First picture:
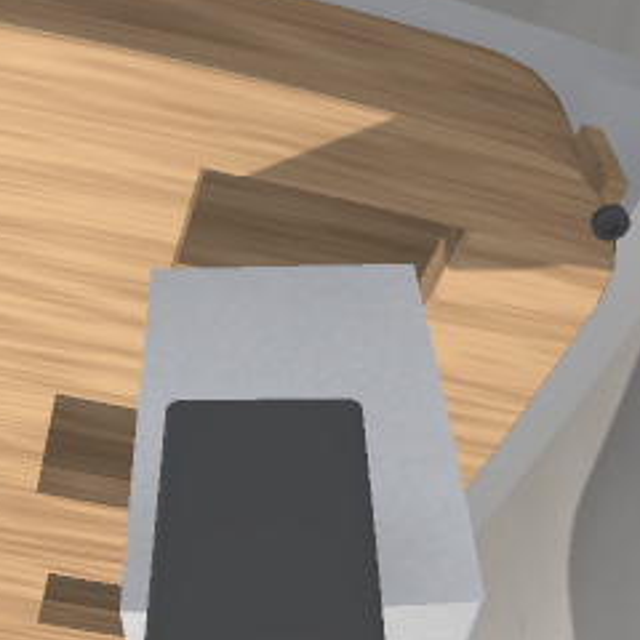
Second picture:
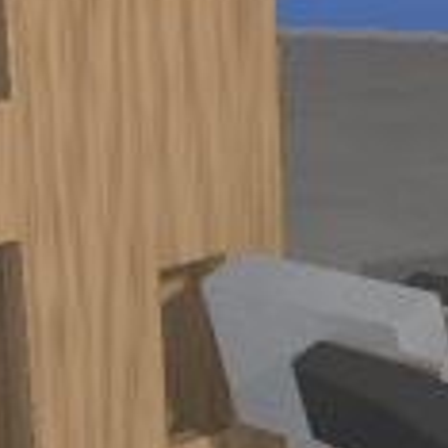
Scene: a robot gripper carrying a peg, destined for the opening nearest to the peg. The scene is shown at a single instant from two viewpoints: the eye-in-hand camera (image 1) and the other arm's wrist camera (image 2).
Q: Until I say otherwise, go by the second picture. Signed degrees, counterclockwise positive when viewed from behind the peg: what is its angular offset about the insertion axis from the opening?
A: +16.6

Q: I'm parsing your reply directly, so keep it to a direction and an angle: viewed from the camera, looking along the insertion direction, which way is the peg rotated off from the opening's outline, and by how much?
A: counterclockwise 16.6°

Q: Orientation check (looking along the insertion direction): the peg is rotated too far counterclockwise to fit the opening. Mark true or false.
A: True

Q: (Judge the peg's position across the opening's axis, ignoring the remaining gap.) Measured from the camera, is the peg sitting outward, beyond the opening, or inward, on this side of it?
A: Inward

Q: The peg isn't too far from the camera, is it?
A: No, it isn't.

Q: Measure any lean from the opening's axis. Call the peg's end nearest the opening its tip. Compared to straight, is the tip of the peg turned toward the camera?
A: Yes

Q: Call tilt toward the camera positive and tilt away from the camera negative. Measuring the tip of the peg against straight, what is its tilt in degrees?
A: +3.7°

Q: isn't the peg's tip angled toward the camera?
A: yes

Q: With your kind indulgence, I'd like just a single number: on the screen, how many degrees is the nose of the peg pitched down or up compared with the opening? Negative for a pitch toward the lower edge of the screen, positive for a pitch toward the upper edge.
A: -1.8°

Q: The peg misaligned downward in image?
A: No

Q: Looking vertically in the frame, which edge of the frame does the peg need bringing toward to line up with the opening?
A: The bottom edge

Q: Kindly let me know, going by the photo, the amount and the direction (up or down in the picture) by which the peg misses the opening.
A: Up, 4.3 mm
